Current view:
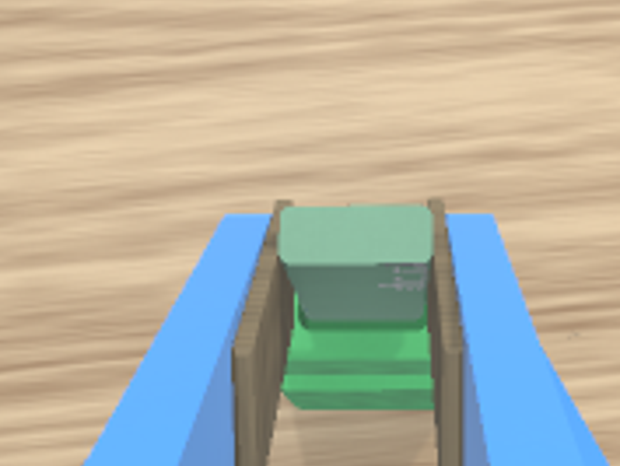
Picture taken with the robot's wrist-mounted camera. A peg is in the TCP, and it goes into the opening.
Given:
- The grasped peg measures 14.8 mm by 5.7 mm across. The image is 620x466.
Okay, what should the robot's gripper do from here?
It's lined up and straight, so guide it straight in.

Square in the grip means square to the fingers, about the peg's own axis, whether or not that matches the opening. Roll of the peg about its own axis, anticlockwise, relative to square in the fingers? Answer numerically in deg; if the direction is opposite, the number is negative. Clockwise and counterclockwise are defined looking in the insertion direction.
0

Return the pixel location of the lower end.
(364, 297)

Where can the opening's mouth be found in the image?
(364, 300)

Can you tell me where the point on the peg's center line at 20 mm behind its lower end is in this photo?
(360, 267)

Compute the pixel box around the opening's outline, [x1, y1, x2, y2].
[297, 269, 431, 331]

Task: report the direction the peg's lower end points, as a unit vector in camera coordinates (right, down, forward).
[-0.01, 0.30, 0.95]

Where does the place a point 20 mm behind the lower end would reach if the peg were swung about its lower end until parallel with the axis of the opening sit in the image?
(360, 267)

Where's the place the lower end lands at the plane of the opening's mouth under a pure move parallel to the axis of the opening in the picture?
(364, 299)
